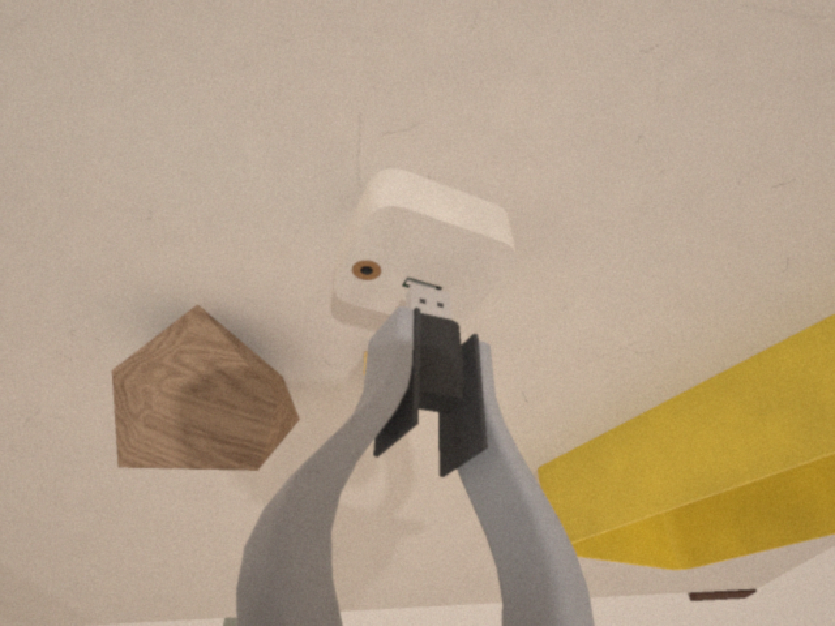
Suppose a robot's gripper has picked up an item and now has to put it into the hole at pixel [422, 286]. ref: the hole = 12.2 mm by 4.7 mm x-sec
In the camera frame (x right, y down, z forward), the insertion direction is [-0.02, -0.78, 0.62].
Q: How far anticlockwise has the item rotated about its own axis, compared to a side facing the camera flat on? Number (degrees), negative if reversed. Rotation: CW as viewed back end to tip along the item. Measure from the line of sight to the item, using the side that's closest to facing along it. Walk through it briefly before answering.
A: Across its tip, its midline runs from (408, 288) to (447, 297)
Square to the camera, that would run from (406, 293) to (448, 291)
So it's rolled about 24° clockwise
So: -24
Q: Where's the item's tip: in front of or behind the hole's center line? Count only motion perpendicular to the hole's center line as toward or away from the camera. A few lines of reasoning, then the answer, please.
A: Tip at (427, 292), hole at (422, 286)
Gap along the axis ≈ 9.0 mm
Pushed straight in, it lands at (426, 269)
Its miss has a component of 16.7 px toward the viewer
Scale that way ≈ 2.22 px/mm
Offset = 16.7 / 2.22 = 7.5 mm
So: in front
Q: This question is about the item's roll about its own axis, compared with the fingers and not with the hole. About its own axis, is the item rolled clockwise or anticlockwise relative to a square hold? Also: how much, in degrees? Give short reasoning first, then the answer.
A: Across its tip, its midline runs from (408, 288) to (447, 297)
Square in the fingers, that would run from (409, 285) to (445, 299)
So it's rolled about 11° anticlockwise
So: anticlockwise, 11 degrees
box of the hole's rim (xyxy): [401, 276, 443, 296]
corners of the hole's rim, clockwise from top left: (407, 276), (443, 287), (436, 296), (401, 286)
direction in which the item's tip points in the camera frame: [-0.03, -0.78, 0.62]
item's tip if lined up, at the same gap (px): (423, 309)
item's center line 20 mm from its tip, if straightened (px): (430, 350)
